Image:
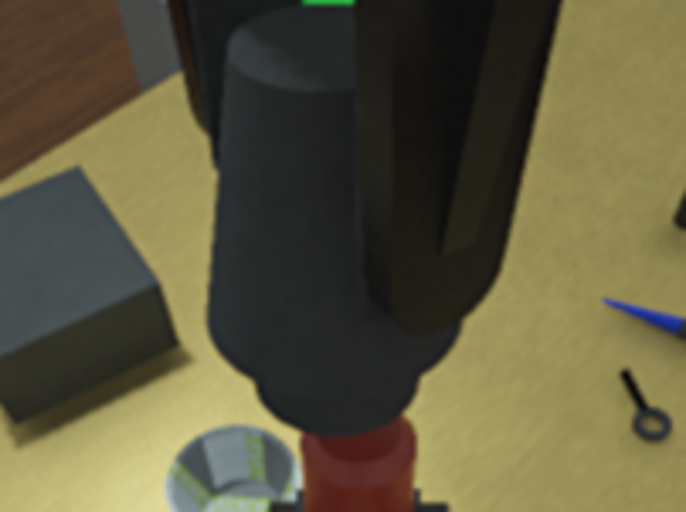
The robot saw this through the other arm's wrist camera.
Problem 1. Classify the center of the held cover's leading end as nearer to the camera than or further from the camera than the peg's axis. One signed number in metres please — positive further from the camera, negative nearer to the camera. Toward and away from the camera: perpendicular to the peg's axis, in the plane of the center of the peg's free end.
0.0009
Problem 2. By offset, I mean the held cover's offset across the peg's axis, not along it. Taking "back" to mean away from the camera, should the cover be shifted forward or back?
forward
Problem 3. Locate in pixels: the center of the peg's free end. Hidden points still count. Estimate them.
(358, 430)
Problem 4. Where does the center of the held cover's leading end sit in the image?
(336, 377)
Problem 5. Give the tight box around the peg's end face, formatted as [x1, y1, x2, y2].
[315, 398, 402, 463]
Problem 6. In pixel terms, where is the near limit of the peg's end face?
(359, 463)
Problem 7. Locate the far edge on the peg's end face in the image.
(357, 398)
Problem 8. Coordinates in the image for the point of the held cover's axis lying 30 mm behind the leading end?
(329, 102)
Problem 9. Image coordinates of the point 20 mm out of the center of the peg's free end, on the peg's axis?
(359, 289)
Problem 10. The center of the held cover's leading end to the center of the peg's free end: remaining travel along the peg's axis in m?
0.0076 m
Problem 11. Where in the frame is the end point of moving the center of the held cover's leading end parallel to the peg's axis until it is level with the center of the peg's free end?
(338, 424)
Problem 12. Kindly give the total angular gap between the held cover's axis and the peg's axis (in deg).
0.0°
